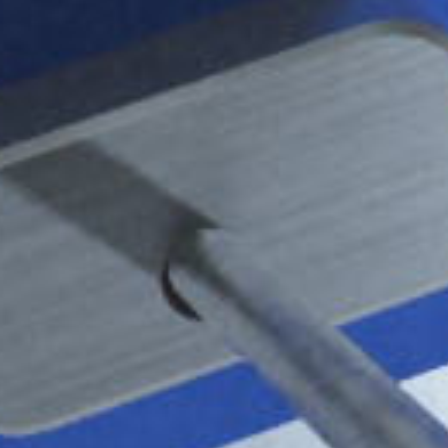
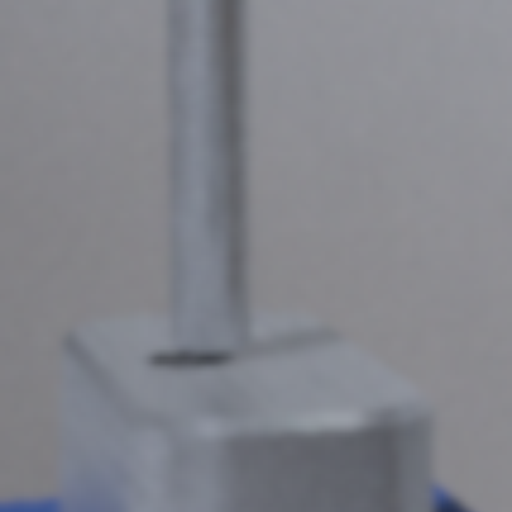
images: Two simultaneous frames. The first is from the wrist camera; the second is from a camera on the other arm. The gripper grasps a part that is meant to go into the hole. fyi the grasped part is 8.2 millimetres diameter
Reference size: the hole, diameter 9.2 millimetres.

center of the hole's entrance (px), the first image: (205, 279)
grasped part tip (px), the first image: (207, 266)
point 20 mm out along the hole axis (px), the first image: (230, 343)
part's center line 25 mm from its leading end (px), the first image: (288, 343)
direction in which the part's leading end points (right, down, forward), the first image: [-0.42, -0.33, 0.85]
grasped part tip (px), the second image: (210, 339)
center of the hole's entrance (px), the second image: (190, 358)
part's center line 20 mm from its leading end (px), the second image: (209, 160)
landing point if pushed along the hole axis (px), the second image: (210, 358)
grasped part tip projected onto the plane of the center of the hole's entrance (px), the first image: (205, 260)
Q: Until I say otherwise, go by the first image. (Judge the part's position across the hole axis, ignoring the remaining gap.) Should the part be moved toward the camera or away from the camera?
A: away from the camera
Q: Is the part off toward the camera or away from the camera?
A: toward the camera
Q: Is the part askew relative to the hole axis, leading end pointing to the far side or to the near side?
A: near side
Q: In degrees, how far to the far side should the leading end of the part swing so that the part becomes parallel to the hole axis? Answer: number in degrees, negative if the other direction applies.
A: +3
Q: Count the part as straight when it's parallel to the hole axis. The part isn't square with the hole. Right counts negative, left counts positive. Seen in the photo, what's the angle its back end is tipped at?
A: -10°
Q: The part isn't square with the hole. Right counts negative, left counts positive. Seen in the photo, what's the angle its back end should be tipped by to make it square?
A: 10°
